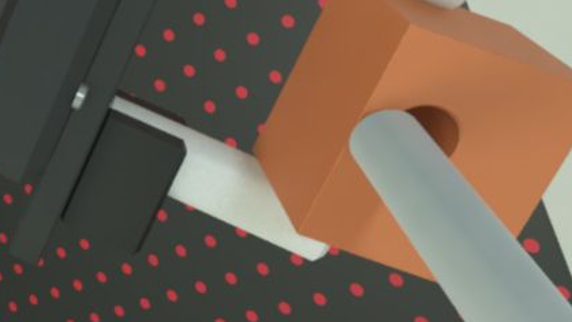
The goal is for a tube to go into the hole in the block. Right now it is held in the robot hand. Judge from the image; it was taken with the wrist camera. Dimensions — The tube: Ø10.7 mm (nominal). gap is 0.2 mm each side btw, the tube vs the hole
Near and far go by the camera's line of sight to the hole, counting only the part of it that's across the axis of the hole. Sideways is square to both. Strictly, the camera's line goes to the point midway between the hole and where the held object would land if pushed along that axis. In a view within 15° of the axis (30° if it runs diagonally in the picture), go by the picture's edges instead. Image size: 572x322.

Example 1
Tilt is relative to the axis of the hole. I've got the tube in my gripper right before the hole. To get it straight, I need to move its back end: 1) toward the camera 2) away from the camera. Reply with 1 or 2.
1
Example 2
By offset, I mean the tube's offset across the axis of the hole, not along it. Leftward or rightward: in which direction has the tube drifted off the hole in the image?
Leftward
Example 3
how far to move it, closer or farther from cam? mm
farther, 4 mm
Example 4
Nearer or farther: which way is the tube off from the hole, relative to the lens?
Nearer
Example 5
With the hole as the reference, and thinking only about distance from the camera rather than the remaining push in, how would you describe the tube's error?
Closer to the camera than the target
